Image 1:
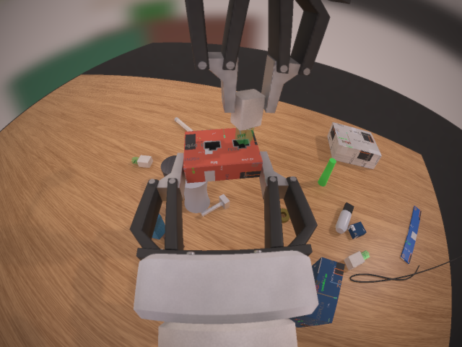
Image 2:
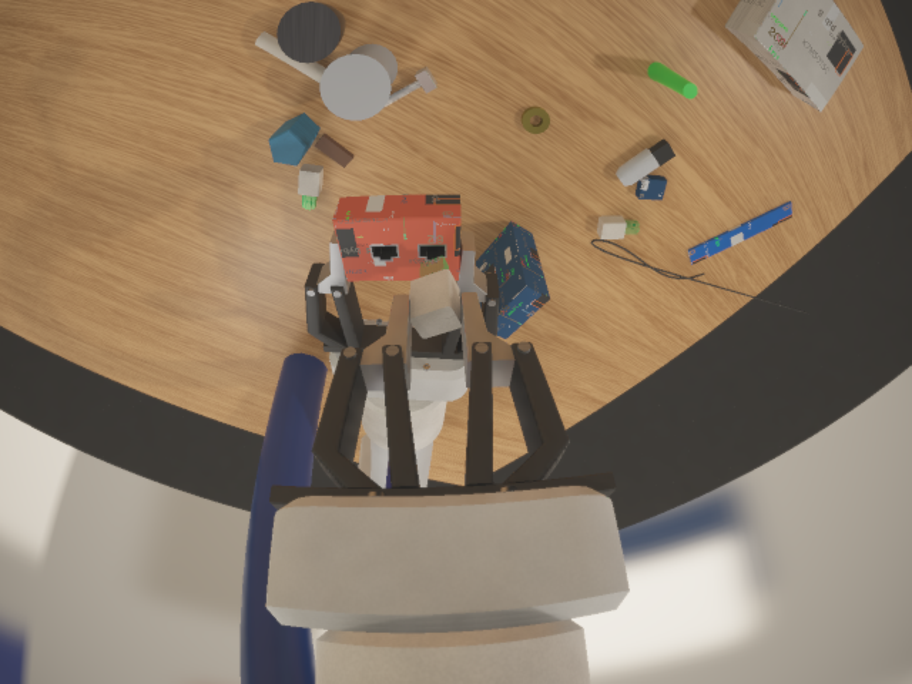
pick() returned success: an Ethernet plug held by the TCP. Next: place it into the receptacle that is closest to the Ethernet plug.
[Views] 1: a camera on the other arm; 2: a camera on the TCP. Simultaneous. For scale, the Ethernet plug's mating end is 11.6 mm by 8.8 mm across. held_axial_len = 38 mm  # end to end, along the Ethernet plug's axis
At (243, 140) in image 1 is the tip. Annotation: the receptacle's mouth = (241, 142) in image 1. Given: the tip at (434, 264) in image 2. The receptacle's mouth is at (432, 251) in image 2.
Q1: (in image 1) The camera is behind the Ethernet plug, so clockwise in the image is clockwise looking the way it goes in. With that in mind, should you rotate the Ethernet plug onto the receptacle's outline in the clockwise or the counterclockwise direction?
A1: Rotate it in the clockwise direction.
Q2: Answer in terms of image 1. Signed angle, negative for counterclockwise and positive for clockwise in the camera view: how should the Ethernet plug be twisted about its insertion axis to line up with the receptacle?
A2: 22°
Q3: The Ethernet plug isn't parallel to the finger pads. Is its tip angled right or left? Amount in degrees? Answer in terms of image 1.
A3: 0°
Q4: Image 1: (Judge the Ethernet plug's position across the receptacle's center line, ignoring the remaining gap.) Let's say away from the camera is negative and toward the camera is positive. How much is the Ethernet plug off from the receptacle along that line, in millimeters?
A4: +2.8 mm
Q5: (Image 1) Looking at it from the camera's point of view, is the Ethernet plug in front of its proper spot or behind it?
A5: front
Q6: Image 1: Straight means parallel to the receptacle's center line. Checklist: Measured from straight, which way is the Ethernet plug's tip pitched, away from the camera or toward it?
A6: The tip is pitched 6° toward the camera.
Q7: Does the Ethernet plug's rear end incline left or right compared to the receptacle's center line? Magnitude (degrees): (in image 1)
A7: Right, 1°
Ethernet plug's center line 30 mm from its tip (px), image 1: (247, 105)
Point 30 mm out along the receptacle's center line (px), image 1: (243, 111)
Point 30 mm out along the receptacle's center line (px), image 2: (430, 298)
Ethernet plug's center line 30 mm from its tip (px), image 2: (435, 308)
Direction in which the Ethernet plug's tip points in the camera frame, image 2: [-0.06, -0.76, 0.65]
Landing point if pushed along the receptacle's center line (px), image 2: (434, 255)
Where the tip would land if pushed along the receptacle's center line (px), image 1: (243, 145)
